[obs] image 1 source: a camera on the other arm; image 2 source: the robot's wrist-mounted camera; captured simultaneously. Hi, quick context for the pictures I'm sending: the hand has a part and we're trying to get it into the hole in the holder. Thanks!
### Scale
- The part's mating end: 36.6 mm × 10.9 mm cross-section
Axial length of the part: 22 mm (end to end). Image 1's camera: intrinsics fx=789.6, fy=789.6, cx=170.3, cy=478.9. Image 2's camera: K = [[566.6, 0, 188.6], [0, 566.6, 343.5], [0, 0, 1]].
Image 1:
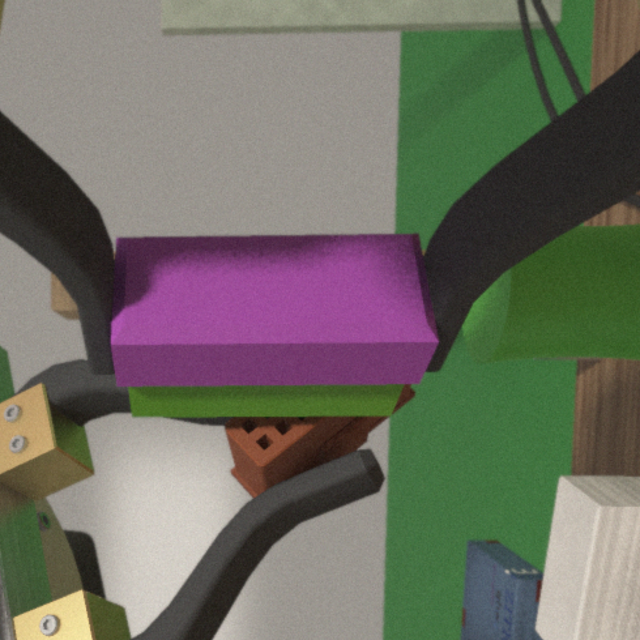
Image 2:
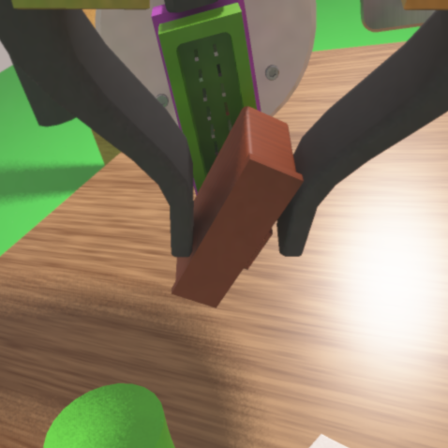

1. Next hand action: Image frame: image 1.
Tilt the part's tail end 8° to the left and 6° nearer to the camera, pivoting on its leading end. Twist it 37° anticlockwise, as seen from its tail end. Shift the part 11 mm to the left and 3 mm nearer to the camera. Then slide it straight in.

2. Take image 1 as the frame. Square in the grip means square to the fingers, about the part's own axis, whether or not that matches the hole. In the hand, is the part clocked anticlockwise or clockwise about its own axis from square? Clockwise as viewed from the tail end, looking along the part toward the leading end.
Clockwise
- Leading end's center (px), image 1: (321, 383)
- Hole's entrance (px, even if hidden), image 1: (258, 373)
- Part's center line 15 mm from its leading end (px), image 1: (322, 420)
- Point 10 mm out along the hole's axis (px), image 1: (254, 405)
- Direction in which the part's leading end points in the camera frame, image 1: [-0.18, -0.38, -0.91]
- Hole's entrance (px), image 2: (220, 127)
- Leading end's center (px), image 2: (228, 182)
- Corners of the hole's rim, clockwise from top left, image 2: (174, 45), (230, 30), (259, 196), (212, 207)
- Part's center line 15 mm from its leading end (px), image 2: (230, 223)
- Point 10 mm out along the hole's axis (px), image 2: (223, 144)
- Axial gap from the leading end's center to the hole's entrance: 4 mm
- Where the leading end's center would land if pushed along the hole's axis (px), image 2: (227, 175)
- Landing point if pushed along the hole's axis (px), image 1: (325, 369)
